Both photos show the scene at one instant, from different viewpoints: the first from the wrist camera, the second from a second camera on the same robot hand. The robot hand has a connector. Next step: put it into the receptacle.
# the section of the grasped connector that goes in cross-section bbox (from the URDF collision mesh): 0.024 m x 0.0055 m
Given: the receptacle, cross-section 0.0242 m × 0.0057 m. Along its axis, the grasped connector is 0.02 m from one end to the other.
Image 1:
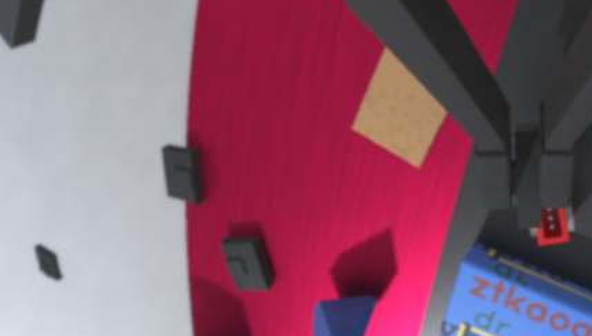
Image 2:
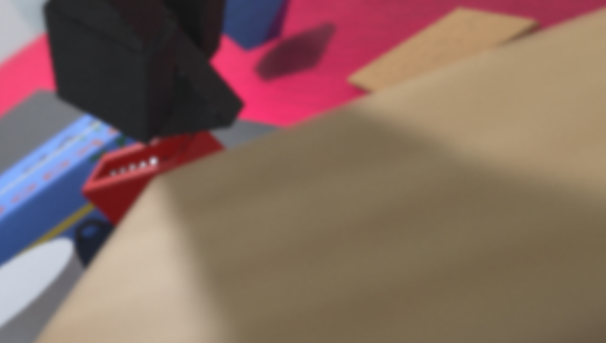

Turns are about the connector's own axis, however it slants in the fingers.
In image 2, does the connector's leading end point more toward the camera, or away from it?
away
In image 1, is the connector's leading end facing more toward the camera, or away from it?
away
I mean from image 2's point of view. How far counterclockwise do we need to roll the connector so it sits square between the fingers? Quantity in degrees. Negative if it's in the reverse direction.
-1
